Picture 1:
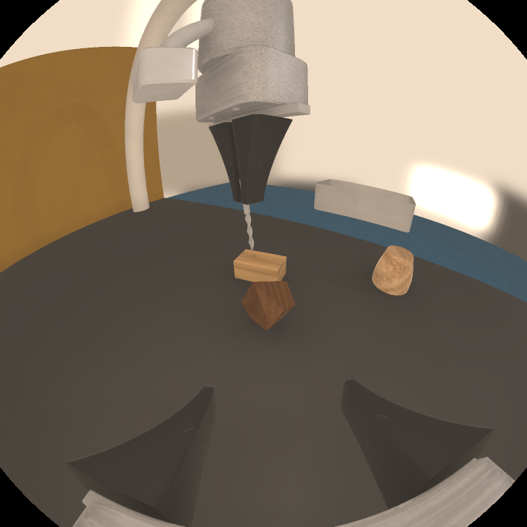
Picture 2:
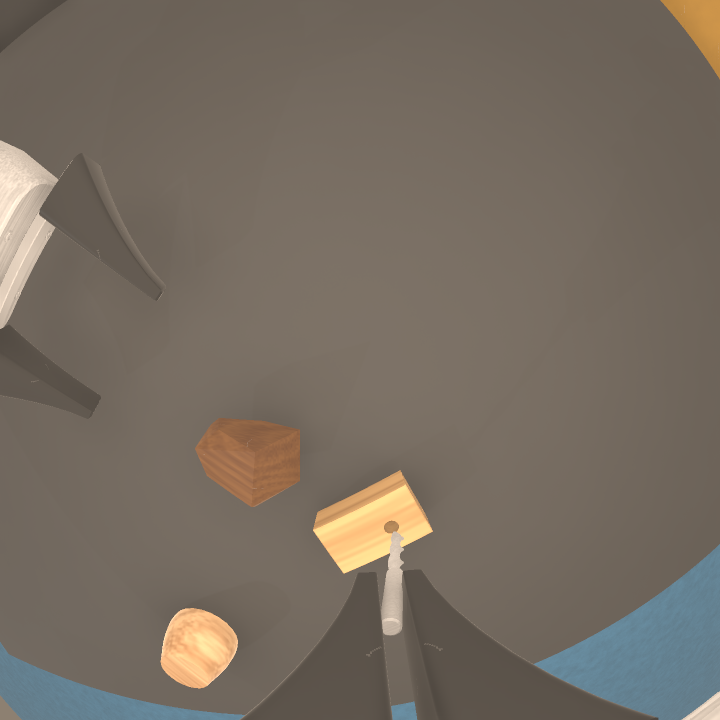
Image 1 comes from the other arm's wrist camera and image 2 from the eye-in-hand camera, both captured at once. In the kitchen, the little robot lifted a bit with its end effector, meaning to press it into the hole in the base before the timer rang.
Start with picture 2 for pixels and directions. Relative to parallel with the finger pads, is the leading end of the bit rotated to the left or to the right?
Right
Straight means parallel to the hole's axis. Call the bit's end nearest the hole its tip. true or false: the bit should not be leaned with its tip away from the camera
true
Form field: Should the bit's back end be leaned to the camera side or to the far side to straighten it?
The back end should be leaned 13° to the far side.
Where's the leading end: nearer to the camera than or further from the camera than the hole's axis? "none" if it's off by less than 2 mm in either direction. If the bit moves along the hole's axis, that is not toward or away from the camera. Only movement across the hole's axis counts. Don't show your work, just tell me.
none
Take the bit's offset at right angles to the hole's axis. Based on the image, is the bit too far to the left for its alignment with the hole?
No
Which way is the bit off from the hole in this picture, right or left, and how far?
Right, 1.7 mm
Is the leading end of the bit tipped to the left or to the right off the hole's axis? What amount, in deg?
5° right
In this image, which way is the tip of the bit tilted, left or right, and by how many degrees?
Right, 5 degrees
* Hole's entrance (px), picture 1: (253, 256)
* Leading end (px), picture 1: (252, 248)
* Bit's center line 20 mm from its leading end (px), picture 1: (249, 230)
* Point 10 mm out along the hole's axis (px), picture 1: (253, 246)
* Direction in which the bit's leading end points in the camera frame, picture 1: [0.07, 0.72, 0.69]
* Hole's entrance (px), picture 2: (391, 527)
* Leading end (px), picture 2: (397, 536)
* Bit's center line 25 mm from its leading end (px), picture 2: (396, 558)
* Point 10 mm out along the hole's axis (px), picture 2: (393, 538)
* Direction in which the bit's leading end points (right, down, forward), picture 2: [0.12, 0.18, 0.98]
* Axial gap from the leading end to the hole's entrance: 7.8 mm
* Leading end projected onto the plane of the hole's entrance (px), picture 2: (395, 527)
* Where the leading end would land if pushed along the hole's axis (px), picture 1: (252, 255)
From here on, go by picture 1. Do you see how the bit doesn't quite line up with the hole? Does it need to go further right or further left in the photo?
It needs to go further right.
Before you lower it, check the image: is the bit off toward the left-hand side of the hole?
Yes
